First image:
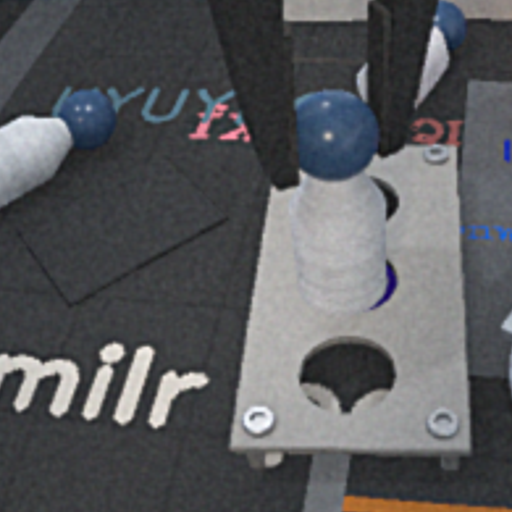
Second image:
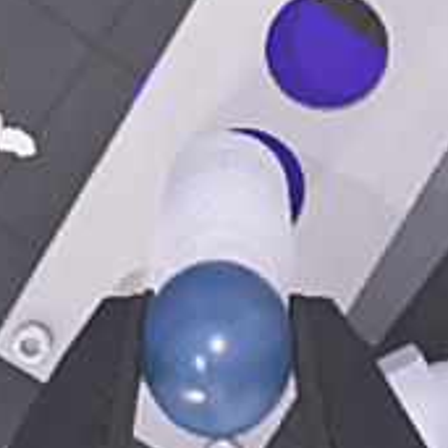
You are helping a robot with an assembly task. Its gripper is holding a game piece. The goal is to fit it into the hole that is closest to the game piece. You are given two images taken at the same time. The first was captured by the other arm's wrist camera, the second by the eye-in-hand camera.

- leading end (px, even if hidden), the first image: (342, 284)
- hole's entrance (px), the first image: (353, 279)
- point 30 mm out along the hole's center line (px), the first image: (347, 178)
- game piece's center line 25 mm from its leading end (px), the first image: (336, 201)
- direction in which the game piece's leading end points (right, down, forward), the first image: [-0.03, 0.68, 0.74]
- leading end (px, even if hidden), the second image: (226, 190)
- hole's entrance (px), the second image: (243, 189)
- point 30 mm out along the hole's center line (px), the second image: (242, 287)
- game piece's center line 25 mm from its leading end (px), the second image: (221, 269)
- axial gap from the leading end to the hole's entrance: 0.2 mm
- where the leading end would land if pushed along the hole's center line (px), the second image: (226, 190)
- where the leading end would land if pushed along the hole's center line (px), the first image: (342, 284)

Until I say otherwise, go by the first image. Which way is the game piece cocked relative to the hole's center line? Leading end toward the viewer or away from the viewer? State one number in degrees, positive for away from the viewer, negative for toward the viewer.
0

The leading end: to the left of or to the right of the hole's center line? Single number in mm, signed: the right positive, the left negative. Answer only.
-2.5

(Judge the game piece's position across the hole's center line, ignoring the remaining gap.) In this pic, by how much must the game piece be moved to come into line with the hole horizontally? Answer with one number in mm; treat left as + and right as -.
-2.5 mm

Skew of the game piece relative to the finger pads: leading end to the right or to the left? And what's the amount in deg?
right, 2°

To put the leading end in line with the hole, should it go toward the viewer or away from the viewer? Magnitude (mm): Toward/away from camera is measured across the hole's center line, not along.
away, 1.4 mm

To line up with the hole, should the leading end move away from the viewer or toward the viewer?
away
